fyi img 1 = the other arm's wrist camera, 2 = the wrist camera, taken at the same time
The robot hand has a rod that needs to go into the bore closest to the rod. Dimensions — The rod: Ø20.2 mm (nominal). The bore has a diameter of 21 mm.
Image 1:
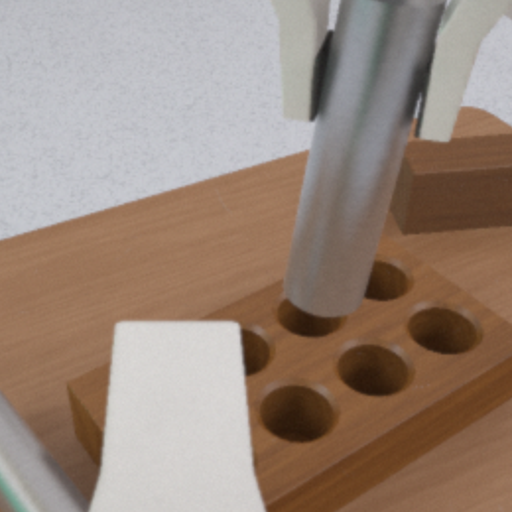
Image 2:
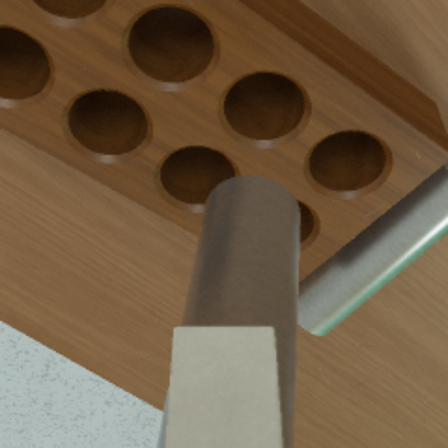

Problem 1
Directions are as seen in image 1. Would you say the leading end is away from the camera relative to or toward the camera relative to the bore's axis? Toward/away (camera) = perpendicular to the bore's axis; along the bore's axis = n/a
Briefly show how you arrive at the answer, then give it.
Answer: Image 1: leading end at [321, 294], bore at [296, 409]
Image 2: leading end at [252, 210], bore at [264, 111]
Let g be the gap along the axis, d the offset away from image 1's camera, and s the offset to the right in image 1
s ≈ 3.4 mm
In image 1 it looks 29.1 mm out along the axis: 0.65 g + 0.76 d - 0.01 s = 29.1
In image 2 it looks -3.5 mm across the axis (right is positive): -1.0 d - 0.08 s = -3.5
Solving: g = 41.0 mm, d = 3.2 mm
Answer: Away
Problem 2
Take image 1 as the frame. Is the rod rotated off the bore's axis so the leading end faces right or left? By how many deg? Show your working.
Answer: Leading end at [321, 294]
50 mm back along its center line: [365, 115]
If it were straight, that would be at [341, 120]
The difference has a component of 23.7 px right
At about 4.77 px/mm, that's 23.7 / 4.77 = 5.0 mm
Its rear end leans asin(5.0 / 50) = 6° that way, so its leading end points left
Answer: Left, 6°
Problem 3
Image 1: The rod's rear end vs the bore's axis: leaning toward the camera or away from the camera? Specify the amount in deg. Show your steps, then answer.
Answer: If it were straight, the rod would be seen about 48° from end-on
It's seen about 53° from end-on
Its rear end leans 53 - 48 = 5° away from the camera, so its leading end points toward the camera
Answer: Away, 5°
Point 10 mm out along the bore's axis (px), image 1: [299, 385]
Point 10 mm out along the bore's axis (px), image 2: [265, 134]
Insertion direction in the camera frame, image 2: [0.01, -0.64, 0.76]
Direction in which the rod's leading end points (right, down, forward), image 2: [0.10, -0.57, 0.81]
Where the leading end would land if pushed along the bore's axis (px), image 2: [250, 101]
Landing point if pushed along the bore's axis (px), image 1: [309, 402]
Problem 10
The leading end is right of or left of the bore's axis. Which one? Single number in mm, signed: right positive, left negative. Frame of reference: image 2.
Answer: -3.5
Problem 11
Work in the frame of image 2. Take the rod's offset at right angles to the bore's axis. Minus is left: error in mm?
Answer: -3.5 mm
